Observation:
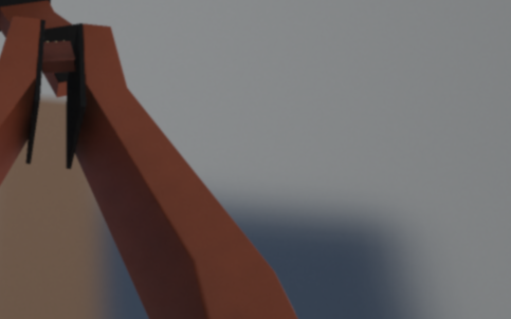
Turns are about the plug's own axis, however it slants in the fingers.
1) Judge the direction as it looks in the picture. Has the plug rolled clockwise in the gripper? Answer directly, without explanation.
No
